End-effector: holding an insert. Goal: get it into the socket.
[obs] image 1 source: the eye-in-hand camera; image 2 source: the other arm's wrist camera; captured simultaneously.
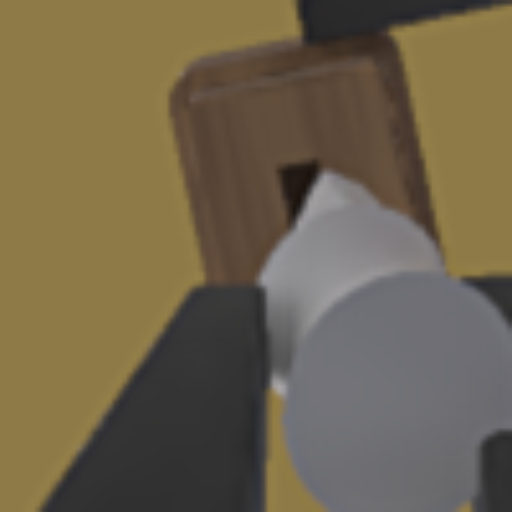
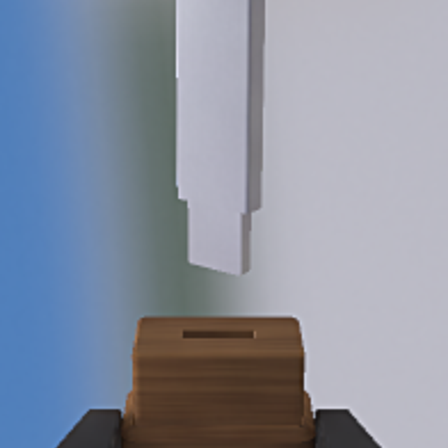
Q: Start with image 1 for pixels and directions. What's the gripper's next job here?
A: Tilt the insert's tail end 4° to the left, pivoting on its tip. Twist it 36° anticlockwise, as seen from its tail end. Then slide it straight in.

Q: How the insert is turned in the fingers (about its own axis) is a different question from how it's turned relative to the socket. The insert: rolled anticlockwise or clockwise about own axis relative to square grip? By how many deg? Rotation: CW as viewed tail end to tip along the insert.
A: 26° clockwise
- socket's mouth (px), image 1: (309, 223)
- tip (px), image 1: (307, 237)
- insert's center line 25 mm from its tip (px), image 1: (335, 285)
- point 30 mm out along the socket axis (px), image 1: (304, 287)
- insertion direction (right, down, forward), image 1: [0.01, -0.13, 0.99]
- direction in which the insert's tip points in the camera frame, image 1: [-0.07, -0.11, 0.99]
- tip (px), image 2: (219, 267)
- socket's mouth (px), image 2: (218, 334)
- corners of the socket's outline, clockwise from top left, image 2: (182, 330), (254, 330), (254, 338), (182, 338)
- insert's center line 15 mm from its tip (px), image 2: (219, 136)
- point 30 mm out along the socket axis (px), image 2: (218, 67)
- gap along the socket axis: 8.0 mm
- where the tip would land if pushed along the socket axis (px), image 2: (219, 334)
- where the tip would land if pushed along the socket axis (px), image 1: (308, 222)

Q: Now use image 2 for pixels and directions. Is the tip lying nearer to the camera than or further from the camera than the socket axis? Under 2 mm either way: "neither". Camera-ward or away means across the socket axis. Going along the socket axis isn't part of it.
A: neither
